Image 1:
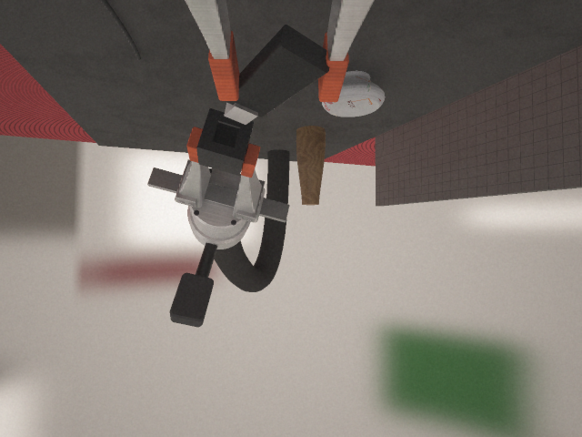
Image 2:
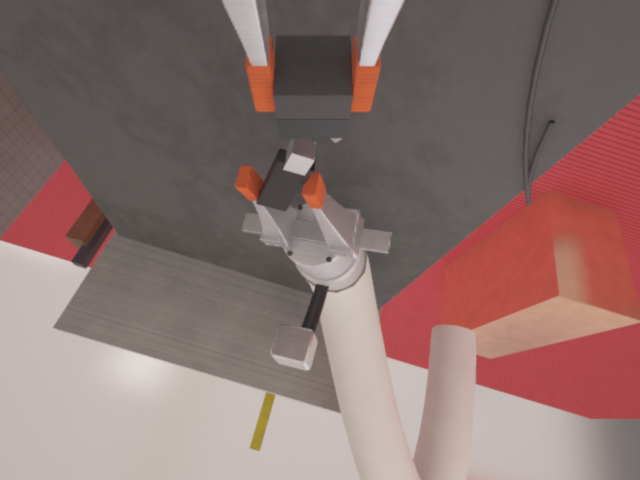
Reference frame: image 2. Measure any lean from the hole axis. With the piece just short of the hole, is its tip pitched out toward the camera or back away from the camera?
Back away from the camera
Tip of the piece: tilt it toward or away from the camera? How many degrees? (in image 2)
Toward, 4°
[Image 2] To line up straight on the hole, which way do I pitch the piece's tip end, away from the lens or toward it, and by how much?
Toward the lens, 4°
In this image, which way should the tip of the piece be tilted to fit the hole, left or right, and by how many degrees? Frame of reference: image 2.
Left, 21 degrees
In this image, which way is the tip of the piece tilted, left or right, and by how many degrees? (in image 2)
Right, 21 degrees
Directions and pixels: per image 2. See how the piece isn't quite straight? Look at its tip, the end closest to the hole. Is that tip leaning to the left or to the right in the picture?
Right
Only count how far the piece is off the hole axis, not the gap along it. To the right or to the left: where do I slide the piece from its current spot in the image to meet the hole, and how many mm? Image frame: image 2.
To the right, 4 mm
